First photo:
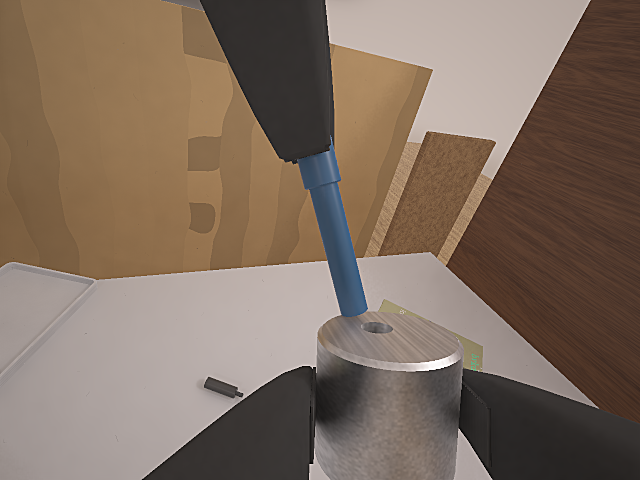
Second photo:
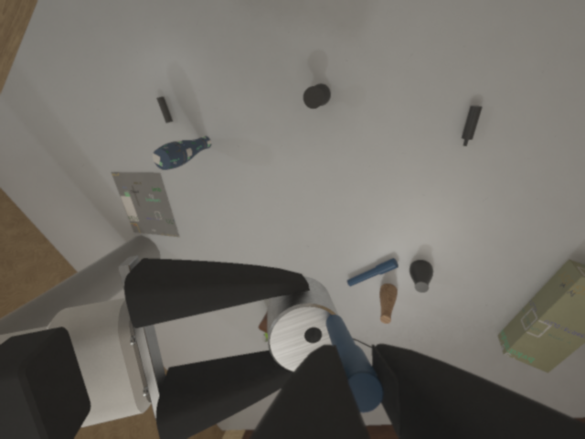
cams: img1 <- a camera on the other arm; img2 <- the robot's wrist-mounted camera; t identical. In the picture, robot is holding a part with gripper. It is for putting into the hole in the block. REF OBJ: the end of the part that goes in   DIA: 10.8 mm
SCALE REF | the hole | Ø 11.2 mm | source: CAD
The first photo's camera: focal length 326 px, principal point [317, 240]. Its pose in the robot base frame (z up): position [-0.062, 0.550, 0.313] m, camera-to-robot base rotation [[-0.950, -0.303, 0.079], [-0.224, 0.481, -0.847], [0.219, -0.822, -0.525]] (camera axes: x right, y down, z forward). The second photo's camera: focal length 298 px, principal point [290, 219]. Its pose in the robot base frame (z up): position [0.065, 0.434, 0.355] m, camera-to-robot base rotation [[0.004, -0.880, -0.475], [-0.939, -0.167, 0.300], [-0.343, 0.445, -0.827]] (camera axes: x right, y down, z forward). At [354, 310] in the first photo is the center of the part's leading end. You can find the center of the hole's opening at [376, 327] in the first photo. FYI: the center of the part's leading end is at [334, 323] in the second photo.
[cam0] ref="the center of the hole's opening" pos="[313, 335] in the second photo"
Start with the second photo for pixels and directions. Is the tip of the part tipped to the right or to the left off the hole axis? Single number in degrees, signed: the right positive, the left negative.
+1
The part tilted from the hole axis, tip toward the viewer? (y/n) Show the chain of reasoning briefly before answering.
If it were straight, the part would be seen about 34° from end-on
It's seen about 18° from end-on
Its back end leans 34 - 18 = 16° toward the viewer, so its tip points away from the viewer
Answer: No
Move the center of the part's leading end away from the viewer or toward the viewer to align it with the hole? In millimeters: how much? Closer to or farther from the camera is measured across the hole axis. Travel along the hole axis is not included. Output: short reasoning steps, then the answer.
The second photo: tip at [334, 323], hole at [313, 335]
The first photo: tip at [354, 310], hole at [376, 327]
Let g be the gap along the axis, d the offset away from the second photo's camera, and s the offset to the right in the second photo
s ≈ 14.4 mm
In the second photo it looks -3.1 mm out along the axis: 0.57 g + 0.82 d - 0.05 s = -3.1
In the first photo it looks 5.6 mm out along the axis: 0.94 g + 0.12 d + 0.32 s = 5.6
Solving: g = 1.6 mm, d = -4.0 mm
Answer: Away, 4.0 mm
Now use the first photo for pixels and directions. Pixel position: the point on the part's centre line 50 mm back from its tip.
[323, 185]
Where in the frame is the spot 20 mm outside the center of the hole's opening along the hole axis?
[379, 271]
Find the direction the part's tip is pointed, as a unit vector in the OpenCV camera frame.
[0.25, 0.96, 0.16]
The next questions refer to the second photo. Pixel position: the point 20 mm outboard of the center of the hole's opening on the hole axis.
[319, 357]
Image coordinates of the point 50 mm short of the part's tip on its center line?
[349, 359]
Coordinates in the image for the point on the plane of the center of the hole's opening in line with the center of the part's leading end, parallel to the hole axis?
[334, 322]
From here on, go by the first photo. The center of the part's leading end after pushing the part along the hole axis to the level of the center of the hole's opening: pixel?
[354, 314]
